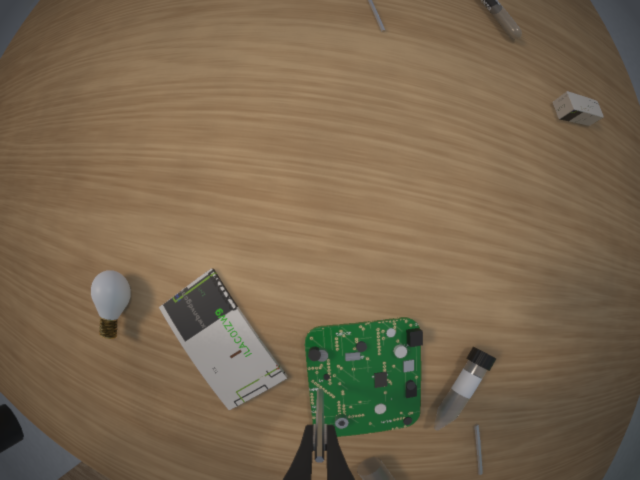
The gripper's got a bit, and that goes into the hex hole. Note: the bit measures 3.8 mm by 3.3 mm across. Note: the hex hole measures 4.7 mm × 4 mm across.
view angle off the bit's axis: 28 degrees
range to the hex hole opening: 18.4 cm
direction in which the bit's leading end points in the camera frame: [0.01, 0.05, 1.00]
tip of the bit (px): (320, 390)
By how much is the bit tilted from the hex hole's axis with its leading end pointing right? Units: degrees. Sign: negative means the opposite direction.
1
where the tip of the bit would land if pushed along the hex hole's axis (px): (320, 385)
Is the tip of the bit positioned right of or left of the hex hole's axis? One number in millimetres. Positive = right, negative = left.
-10.7
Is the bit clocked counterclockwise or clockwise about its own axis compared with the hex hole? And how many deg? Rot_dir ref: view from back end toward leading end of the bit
Can't tell exactly from this view: somewhere between 19 degrees clockwise and 29 degrees counterclockwise. A closer look or another angle would help.
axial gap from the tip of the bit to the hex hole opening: 8.2 mm
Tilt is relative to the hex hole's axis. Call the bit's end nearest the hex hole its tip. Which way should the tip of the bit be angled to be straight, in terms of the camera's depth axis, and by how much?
Away from the camera, 3°
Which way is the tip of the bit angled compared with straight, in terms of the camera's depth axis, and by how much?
Toward the camera, 3°
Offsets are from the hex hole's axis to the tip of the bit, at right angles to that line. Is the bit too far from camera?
No
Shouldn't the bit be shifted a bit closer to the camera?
No
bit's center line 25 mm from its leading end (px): (320, 414)
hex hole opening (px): (341, 423)
